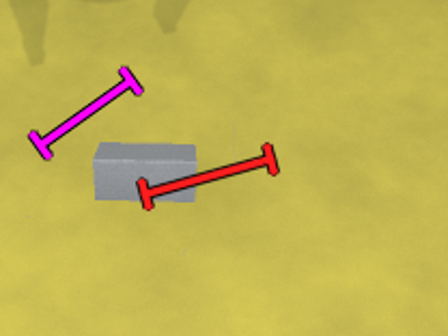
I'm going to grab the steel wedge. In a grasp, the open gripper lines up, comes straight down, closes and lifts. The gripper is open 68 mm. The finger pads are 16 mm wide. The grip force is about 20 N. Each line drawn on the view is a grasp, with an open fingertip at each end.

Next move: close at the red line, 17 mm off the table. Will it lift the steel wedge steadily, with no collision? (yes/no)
no
